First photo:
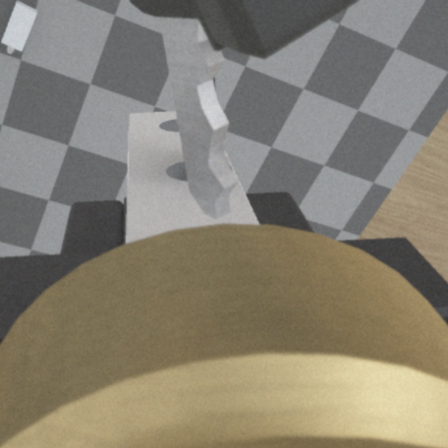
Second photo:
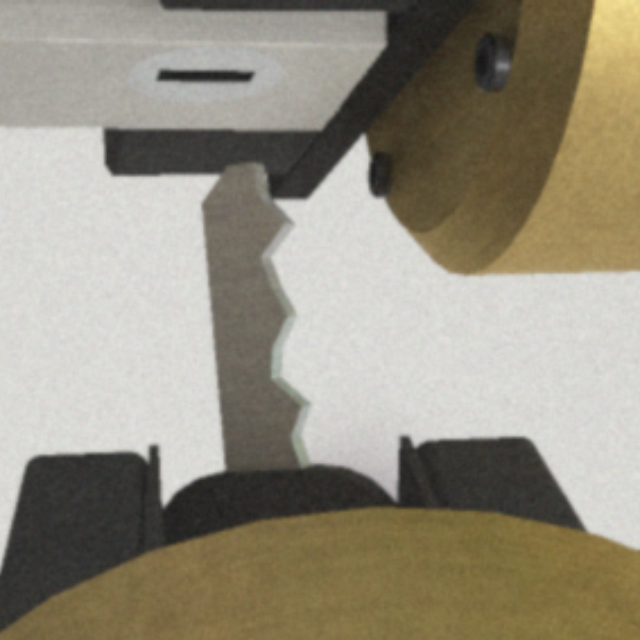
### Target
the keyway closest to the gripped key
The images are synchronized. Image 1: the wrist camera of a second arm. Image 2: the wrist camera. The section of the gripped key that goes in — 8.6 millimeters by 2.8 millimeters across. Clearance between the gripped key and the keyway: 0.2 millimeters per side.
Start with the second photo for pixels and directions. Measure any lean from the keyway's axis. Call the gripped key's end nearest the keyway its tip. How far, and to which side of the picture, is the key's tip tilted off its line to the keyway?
3° to the left
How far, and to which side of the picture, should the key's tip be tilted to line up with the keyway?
3° to the right
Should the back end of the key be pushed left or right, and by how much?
Left, 3°
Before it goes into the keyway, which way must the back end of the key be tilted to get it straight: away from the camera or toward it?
The back end must be tilted 9° toward the camera.
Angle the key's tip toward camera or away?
away
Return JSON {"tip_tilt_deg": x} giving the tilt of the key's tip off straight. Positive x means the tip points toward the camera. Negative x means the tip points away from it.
{"tip_tilt_deg": 9}
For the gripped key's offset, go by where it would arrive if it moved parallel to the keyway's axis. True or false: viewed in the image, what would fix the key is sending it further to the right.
False
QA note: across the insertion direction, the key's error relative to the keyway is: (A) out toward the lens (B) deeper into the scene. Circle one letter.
B
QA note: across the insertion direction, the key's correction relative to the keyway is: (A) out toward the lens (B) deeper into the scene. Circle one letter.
A
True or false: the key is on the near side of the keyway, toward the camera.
False
